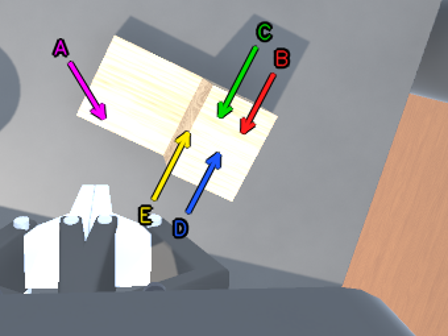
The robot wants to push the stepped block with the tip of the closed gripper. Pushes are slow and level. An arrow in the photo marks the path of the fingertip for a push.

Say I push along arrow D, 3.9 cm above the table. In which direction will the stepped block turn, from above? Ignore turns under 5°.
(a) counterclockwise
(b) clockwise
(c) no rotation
a
